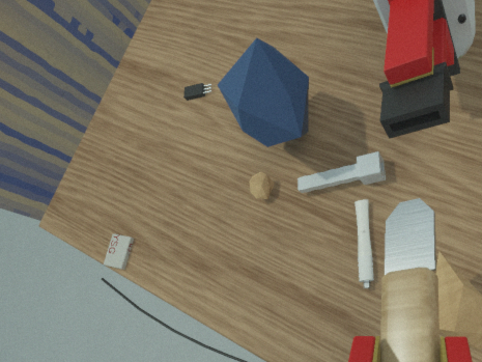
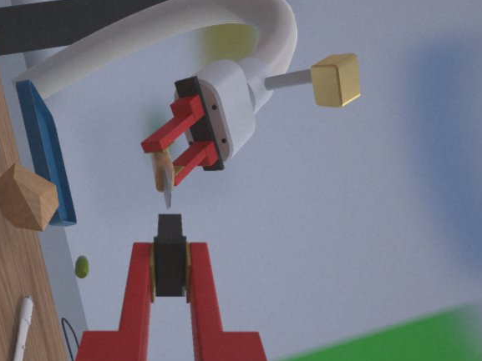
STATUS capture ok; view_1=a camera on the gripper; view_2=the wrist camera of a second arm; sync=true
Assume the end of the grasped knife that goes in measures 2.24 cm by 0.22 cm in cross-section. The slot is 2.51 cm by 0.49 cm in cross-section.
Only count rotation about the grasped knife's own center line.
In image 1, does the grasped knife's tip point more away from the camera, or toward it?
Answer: Away
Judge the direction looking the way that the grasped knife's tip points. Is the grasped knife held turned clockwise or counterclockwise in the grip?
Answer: Counterclockwise
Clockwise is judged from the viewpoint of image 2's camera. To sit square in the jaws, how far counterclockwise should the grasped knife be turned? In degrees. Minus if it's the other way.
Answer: 22
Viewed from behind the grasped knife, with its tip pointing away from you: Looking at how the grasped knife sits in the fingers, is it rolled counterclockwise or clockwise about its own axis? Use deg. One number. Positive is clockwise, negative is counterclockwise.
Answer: -22
